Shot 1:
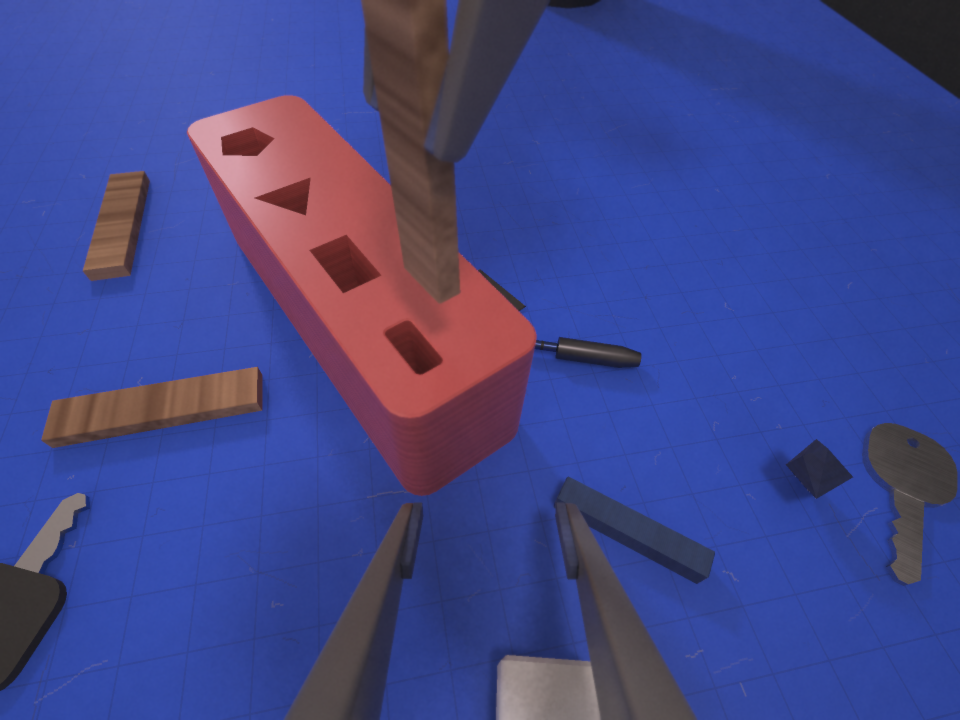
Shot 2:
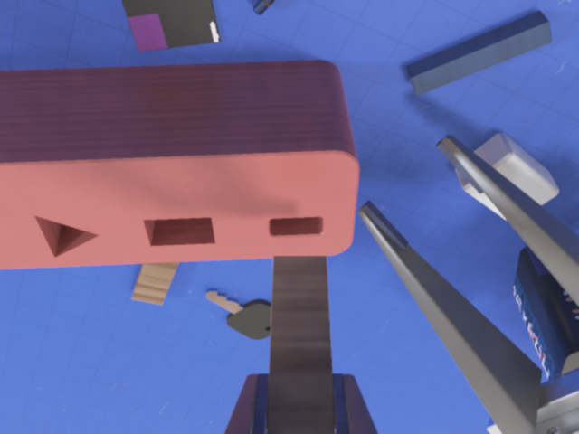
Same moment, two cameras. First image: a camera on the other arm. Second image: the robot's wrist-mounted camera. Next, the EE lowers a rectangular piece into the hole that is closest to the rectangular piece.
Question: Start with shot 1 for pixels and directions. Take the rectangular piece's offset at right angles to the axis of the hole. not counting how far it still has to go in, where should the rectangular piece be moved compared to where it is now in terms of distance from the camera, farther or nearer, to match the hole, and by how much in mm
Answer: nearer, 3.1 mm

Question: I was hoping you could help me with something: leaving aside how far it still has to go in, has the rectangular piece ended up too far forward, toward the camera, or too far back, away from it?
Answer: back

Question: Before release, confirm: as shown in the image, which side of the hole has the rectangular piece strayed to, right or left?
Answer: Right

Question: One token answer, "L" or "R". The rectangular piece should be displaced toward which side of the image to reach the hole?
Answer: L

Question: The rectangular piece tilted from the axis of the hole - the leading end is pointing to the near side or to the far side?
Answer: Near side

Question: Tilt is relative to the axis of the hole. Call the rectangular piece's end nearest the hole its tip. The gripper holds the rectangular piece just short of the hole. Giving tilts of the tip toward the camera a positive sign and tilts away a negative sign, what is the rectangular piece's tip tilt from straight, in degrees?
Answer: +2°

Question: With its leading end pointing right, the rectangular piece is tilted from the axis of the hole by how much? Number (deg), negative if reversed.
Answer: 2

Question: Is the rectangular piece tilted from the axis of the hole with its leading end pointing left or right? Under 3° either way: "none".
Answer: none

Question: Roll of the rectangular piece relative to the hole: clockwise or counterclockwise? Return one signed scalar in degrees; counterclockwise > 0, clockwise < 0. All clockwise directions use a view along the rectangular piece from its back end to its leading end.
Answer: 0

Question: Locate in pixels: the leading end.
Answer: [431, 279]

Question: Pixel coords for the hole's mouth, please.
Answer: [413, 345]

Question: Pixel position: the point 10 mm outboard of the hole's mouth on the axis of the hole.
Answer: [410, 320]

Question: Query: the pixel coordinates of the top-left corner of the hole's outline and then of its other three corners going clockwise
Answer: [382, 331], [408, 317], [445, 360], [418, 375]

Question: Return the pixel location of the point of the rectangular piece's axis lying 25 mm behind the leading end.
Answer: [421, 183]

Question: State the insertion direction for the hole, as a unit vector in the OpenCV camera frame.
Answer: [-0.04, 0.58, 0.81]

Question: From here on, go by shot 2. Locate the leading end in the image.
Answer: [299, 262]

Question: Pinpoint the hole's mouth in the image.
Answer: [296, 227]

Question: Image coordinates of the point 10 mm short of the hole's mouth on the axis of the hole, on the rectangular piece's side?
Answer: [297, 251]

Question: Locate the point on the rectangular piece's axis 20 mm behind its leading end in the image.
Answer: [300, 322]

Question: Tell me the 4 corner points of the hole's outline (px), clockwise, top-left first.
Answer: [268, 219], [323, 217], [323, 234], [269, 237]

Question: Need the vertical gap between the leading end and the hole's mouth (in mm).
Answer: 20.1

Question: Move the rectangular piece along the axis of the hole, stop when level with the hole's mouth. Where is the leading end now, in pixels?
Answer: [296, 212]

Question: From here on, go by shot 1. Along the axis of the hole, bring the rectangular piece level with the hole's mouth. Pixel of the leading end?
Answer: [434, 334]
